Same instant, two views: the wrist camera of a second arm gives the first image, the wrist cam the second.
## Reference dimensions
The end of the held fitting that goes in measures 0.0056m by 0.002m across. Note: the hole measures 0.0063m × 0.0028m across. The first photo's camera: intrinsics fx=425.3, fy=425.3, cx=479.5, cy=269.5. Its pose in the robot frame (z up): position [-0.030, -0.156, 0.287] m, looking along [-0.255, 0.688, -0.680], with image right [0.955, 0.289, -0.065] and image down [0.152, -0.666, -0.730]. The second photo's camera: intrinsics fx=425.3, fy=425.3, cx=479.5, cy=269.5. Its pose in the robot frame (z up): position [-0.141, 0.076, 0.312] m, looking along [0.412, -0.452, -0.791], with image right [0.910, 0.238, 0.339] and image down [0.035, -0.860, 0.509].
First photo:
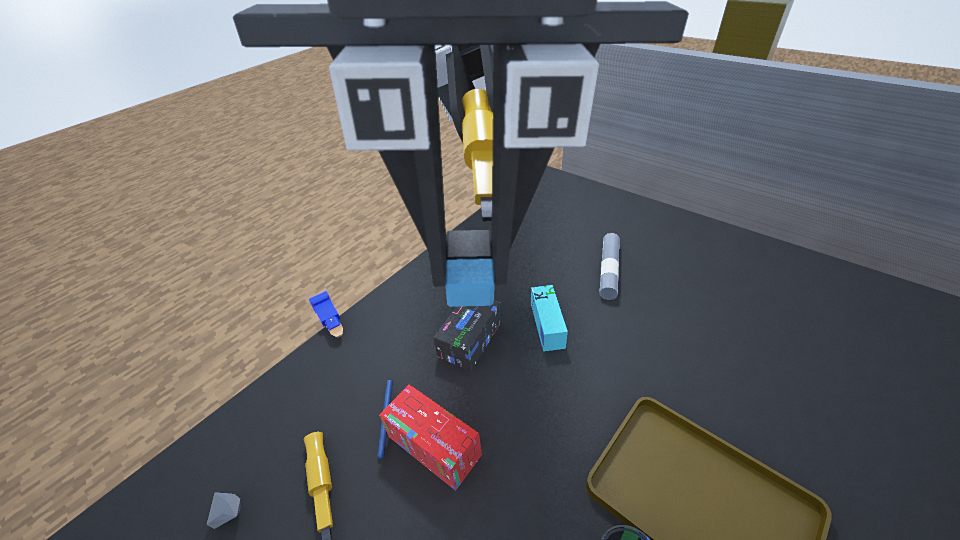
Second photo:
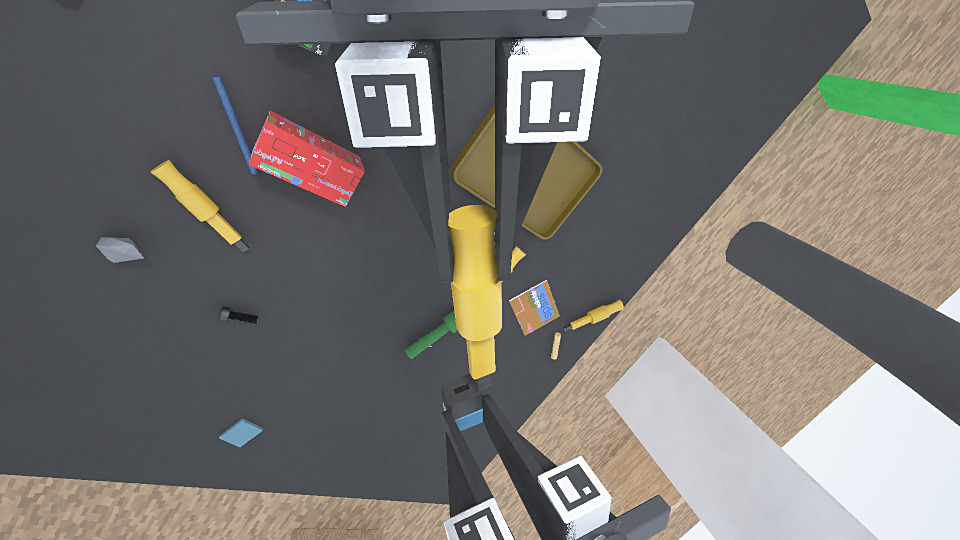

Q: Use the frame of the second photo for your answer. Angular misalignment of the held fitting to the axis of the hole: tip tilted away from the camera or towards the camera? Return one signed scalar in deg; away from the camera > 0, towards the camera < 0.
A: -1

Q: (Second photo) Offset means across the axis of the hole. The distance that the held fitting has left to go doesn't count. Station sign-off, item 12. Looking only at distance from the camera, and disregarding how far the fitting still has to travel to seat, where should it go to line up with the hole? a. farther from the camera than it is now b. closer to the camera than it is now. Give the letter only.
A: a

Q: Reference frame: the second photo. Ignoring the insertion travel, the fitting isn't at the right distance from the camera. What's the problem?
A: It's too close to the camera.

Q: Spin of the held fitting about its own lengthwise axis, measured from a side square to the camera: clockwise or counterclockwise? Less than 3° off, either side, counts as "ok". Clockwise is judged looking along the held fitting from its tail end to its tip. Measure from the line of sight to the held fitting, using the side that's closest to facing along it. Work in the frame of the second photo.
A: Counterclockwise

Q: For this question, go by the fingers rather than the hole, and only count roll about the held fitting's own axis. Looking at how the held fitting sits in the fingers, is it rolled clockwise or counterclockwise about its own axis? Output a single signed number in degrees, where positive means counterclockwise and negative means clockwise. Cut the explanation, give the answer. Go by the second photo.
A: 22

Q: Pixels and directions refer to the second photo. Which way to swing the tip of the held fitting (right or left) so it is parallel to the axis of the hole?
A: Left

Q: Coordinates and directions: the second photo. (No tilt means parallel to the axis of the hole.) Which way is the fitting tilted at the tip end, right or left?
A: Right
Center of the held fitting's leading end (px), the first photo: x=490, y=219
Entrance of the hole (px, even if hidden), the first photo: x=469, y=241
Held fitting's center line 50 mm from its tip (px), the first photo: x=481, y=139
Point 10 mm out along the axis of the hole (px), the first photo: x=468, y=221
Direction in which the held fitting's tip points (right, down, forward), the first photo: [0.06, 0.75, -0.66]
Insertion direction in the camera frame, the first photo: [0.03, 0.77, -0.64]
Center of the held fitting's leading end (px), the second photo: x=483, y=386
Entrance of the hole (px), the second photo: x=461, y=388
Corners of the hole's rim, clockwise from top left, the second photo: x=453, y=388, x=467, y=383, x=469, y=388, x=455, y=394
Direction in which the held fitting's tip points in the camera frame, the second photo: [0.05, 0.76, 0.64]
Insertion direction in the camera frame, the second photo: [0.02, 0.76, 0.65]
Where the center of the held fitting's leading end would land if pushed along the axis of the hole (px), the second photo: x=483, y=393
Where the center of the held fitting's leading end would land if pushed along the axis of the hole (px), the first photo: x=491, y=229

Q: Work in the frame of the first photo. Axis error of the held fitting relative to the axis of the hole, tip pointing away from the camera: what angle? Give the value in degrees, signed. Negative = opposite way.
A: -1
